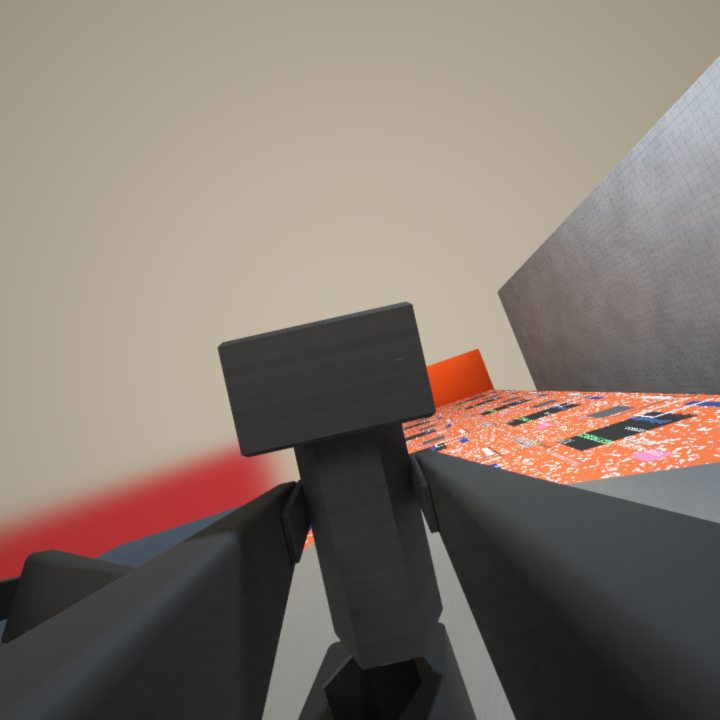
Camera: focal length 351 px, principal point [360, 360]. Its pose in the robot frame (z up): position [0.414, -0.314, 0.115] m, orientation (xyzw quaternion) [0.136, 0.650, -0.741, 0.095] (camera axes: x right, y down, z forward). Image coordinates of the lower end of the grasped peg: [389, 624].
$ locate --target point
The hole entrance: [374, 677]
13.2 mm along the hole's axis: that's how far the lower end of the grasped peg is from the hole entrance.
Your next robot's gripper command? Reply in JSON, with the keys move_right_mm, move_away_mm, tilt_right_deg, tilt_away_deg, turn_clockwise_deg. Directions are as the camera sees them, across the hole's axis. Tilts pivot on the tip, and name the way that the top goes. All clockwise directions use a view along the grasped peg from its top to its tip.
{"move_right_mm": -8.3, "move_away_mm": 4.5, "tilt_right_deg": -5, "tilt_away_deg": 8, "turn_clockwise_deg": 12}
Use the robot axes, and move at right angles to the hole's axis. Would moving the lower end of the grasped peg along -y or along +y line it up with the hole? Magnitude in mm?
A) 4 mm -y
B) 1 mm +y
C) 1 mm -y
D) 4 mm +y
A
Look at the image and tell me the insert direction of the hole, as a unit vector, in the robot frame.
[0.00, 0.00, -1.00]
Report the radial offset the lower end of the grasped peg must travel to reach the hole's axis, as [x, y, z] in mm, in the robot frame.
[8.7, -3.5, 0.0]
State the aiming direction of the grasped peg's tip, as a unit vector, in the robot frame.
[0.10, -0.13, -0.99]
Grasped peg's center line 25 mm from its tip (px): [369, 535]
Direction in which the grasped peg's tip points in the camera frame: [0.22, 0.98, 0.00]
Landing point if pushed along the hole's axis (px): [406, 674]
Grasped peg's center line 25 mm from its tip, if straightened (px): [360, 533]
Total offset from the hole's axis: 9 mm
